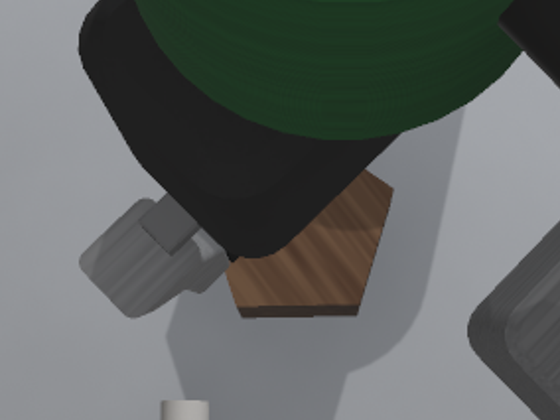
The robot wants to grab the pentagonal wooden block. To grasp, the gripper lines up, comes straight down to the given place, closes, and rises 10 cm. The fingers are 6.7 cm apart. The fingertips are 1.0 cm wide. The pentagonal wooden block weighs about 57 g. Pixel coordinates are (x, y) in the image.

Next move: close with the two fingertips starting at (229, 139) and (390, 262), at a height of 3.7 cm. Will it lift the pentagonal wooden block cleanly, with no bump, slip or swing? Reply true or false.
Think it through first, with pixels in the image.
Way in: clear.
Between the pads: nothing. They close 0.3 cm short of it.
Answer: false
